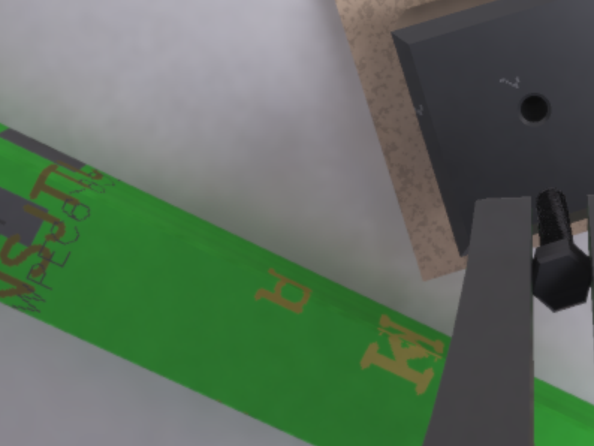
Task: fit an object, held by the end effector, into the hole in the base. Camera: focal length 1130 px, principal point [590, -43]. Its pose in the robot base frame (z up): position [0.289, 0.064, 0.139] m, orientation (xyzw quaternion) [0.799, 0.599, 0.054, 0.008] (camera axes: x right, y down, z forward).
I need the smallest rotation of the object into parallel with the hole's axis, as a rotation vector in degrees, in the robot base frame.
[-1, -2, 0]
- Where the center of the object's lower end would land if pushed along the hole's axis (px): [539, 125]
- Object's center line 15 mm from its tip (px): [559, 261]
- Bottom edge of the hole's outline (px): [534, 123]
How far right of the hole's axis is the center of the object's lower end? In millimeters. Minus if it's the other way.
+0.7
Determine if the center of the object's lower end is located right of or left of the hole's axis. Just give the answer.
Right
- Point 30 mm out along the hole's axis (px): [542, 173]
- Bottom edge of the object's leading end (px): [551, 216]
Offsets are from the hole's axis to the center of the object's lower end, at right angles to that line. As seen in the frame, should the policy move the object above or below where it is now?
Above
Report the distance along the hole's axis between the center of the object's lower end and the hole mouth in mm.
Can't tell exactly from nearly end-on: about 20 to 36 mm. A look from the side would settle it.
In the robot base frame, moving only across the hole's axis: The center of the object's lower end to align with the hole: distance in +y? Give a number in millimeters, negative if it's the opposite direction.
-0.1
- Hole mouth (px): [534, 109]
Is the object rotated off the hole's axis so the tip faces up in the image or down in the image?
Up
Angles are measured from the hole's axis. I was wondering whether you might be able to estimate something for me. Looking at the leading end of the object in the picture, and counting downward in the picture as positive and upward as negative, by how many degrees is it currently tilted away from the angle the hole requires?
-2°
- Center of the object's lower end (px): [551, 201]
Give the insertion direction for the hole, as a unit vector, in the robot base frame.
[0.00, 0.00, -1.00]
